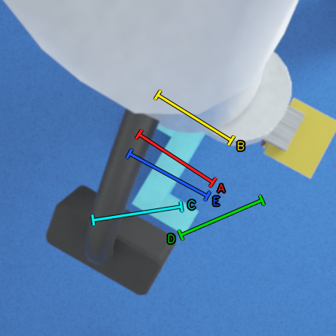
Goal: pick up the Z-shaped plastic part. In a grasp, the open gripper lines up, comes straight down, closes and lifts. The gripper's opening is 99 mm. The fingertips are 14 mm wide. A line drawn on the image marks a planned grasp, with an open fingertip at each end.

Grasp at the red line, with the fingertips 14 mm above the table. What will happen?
It's held firmly, and lifts cleanly.
